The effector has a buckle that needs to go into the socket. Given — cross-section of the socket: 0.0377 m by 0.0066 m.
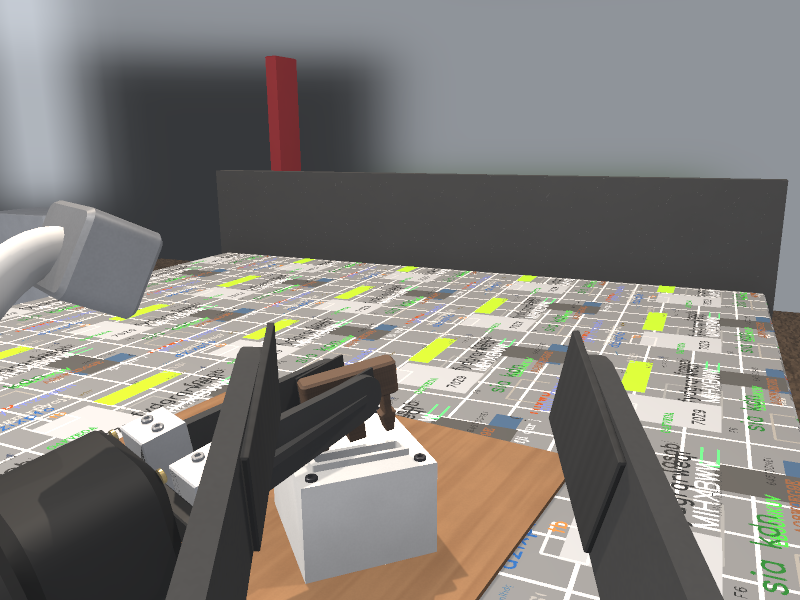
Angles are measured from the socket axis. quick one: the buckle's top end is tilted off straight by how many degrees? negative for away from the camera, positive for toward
+10°

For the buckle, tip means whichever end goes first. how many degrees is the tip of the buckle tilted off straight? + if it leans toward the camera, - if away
-10°

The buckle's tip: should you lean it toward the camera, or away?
toward

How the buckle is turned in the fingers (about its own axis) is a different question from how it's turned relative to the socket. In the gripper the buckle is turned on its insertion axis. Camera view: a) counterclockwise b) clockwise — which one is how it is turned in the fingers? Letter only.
b

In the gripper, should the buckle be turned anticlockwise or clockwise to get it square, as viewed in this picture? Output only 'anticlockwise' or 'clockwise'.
anticlockwise

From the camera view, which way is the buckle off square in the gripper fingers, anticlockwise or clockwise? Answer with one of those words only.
clockwise

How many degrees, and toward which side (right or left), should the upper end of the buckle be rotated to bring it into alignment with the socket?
6° to the right

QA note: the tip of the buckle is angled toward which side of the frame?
Right

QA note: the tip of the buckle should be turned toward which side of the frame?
Left

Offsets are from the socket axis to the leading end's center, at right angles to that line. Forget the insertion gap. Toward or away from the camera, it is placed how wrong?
Too far away from the camera

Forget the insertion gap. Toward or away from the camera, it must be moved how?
Toward the camera

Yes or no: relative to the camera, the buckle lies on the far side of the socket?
Yes
